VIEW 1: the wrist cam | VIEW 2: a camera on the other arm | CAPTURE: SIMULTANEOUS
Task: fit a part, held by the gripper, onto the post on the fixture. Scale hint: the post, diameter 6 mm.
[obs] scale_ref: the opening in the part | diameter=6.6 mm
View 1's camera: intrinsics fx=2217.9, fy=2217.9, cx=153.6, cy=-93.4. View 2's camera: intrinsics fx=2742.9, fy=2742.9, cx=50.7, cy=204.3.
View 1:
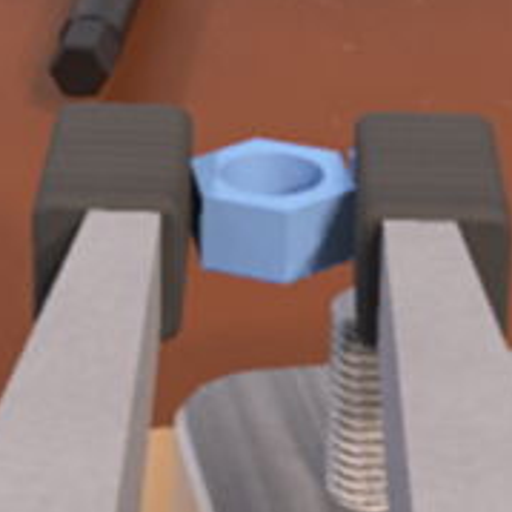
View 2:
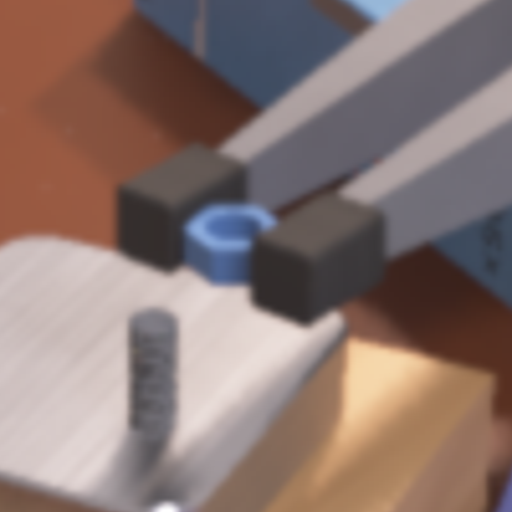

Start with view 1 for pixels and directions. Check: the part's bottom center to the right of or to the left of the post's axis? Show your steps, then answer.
Bottom at x=270, y=247, post at x=376, y=305
Gap along the axis ≈ 7.0 mm
Pushed straight on, it lands at x=267, y=344
Its miss has a component of 107.0 px to the left
Scale that way ≈ 15.27 px/mm
Offset = 107.0 / 15.27 = 7.0 mm
Final answer: Left
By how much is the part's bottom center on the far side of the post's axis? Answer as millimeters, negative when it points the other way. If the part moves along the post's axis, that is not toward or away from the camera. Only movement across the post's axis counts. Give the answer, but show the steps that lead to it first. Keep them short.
View 1: bottom at x=270, y=247, post at x=376, y=305
View 2: bottom at x=234, y=266, post at x=153, y=319
Let g be the gap along the axis, d the offset away from view 1's camera, and s the offset to the right in view 1
s ≈ -7.0 mm
In view 1 it looks 3.2 mm out along the axis: 0.88 g + 0.48 d + 0.01 s = 3.2
In view 2 it looks 6.0 mm out along the axis: 0.87 g - 0.38 d + 0.32 s = 6.0
Solving: g = 6.9 mm, d = -5.9 mm
Final answer: -5.9
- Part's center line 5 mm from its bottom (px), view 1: x=271, y=175
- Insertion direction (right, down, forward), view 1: [0.00, 0.95, 0.32]
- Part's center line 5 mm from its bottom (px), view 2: x=234, y=228
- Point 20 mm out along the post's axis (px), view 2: x=153, y=163
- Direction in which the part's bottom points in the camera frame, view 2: [0.03, 0.88, 0.48]
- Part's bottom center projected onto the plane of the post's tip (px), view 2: x=233, y=319
